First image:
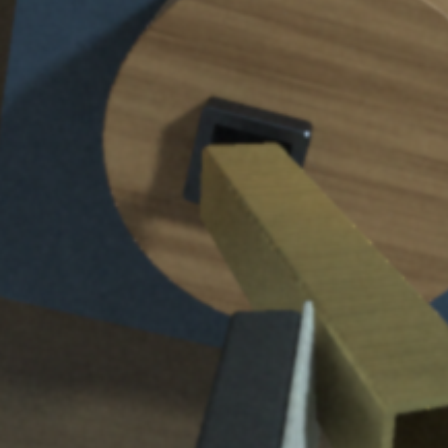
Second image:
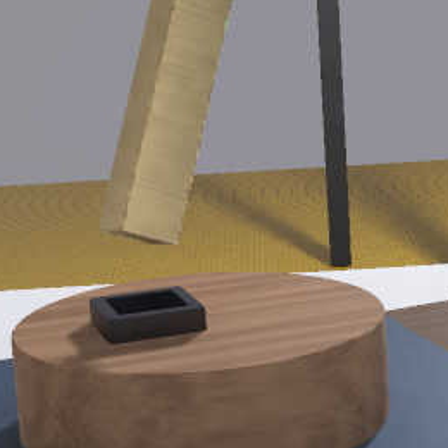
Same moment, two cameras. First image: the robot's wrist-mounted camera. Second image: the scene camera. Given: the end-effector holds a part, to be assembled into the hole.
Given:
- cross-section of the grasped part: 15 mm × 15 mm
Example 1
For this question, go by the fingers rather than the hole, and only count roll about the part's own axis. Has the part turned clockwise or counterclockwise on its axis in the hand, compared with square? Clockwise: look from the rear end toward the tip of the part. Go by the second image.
clockwise
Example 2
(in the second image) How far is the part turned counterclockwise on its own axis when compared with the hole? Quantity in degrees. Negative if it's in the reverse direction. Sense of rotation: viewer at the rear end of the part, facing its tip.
9
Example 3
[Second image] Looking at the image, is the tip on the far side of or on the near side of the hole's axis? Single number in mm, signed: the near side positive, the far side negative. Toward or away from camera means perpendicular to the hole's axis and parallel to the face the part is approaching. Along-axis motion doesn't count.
-5
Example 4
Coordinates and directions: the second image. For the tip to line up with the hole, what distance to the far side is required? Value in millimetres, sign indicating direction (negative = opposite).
-5
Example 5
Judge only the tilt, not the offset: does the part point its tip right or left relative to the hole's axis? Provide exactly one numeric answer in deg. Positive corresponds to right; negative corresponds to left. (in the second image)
-17
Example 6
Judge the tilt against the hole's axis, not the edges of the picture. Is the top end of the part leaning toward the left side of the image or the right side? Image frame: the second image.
Right side
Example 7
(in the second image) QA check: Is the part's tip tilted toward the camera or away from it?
The tip is tilted 17° toward the camera.
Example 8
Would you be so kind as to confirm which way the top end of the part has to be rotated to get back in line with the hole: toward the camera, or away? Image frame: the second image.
Toward
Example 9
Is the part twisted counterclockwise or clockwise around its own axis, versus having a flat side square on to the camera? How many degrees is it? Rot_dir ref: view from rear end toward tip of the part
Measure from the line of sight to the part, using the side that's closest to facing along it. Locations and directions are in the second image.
22° counterclockwise
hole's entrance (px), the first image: [245, 168]
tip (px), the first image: [240, 182]
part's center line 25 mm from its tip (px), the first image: [277, 231]
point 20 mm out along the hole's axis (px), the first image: [229, 217]
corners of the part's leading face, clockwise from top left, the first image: [202, 146], [280, 143], [276, 216], [199, 221]
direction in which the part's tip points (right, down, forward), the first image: [-0.39, -0.27, 0.88]
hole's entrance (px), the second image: [146, 302]
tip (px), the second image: [137, 237]
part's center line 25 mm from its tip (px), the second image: [160, 134]
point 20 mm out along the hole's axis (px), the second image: [139, 217]
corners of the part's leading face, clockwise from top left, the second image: [96, 230], [120, 229], [179, 245], [153, 245]
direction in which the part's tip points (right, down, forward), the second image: [-0.20, 0.97, -0.15]
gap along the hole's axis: 14 mm
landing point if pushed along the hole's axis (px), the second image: [142, 297]
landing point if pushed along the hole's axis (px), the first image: [251, 148]
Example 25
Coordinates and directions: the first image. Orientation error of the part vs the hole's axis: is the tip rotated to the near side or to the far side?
far side
